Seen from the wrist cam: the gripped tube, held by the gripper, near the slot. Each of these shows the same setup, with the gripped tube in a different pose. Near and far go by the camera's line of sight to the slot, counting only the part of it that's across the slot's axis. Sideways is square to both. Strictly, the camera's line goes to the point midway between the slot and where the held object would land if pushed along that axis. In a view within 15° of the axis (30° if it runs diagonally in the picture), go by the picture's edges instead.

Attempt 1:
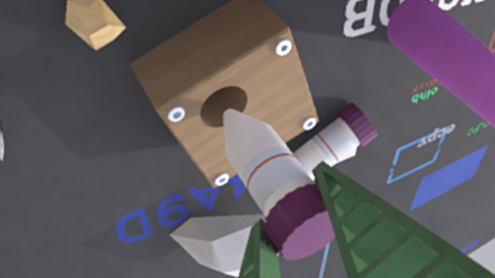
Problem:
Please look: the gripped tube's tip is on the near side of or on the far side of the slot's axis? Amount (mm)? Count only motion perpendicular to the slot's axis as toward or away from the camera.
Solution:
0.0 mm
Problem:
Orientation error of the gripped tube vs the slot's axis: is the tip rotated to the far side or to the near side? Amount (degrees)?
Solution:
0°
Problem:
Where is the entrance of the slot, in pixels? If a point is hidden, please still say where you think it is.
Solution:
(224, 107)

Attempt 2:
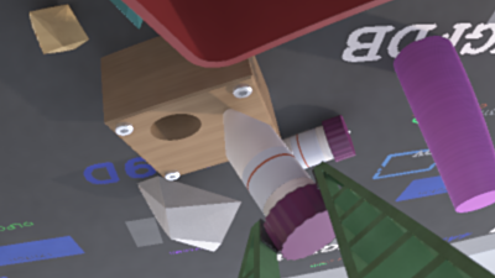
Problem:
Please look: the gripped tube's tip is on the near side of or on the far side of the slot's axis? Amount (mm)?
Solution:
near side, 4.9 mm
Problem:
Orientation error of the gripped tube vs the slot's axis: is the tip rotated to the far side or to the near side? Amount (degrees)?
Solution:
far side, 14°
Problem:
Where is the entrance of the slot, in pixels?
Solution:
(175, 127)

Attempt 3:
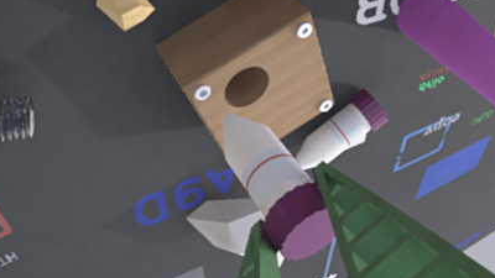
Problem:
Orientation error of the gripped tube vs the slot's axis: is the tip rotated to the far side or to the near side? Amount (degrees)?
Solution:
far side, 2°
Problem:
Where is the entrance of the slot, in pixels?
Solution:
(247, 87)

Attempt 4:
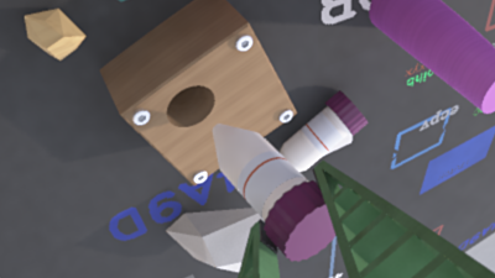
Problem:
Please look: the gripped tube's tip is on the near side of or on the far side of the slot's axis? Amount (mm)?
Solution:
far side, 8.1 mm
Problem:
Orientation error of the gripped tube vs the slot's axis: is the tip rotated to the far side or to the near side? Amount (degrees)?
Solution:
far side, 3°
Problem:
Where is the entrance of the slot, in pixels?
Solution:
(191, 107)

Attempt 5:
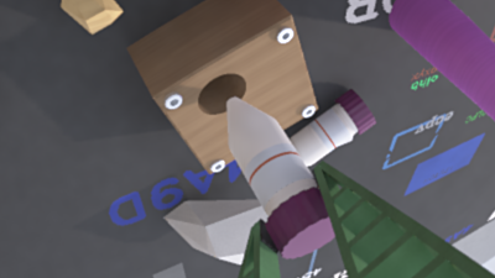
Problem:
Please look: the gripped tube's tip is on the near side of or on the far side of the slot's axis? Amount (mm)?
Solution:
far side, 0.9 mm
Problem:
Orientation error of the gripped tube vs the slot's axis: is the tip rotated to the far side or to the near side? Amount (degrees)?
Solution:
near side, 3°
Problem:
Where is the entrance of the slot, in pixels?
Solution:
(222, 94)

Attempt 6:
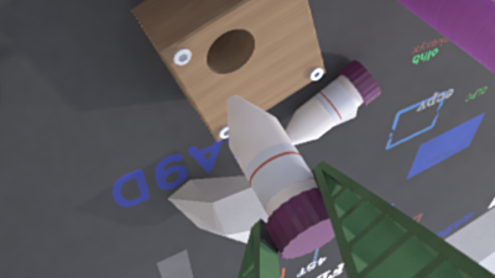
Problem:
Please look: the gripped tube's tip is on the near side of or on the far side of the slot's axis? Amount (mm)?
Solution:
far side, 9.4 mm
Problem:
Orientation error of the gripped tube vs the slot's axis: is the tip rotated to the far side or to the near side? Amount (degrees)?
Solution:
near side, 4°
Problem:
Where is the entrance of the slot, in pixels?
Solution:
(231, 52)

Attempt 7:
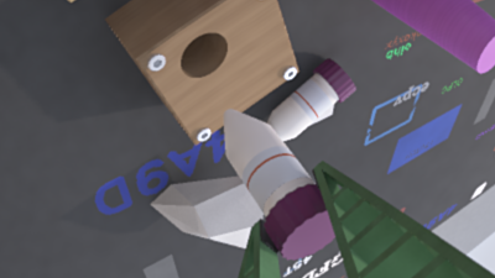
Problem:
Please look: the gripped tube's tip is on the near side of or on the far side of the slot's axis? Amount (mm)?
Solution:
far side, 16.0 mm
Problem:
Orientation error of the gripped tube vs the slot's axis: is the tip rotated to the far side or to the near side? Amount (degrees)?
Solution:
far side, 4°
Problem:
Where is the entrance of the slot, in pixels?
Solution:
(204, 55)

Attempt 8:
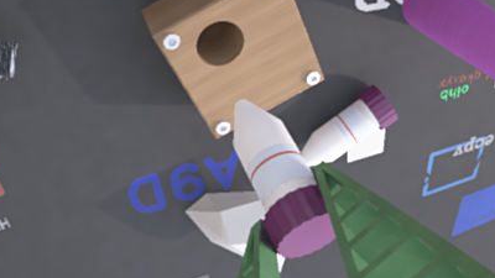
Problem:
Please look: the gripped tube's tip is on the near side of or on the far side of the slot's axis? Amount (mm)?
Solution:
far side, 12.3 mm
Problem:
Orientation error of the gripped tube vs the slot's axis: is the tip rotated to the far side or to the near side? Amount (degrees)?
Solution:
near side, 13°
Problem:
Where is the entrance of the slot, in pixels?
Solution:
(220, 43)
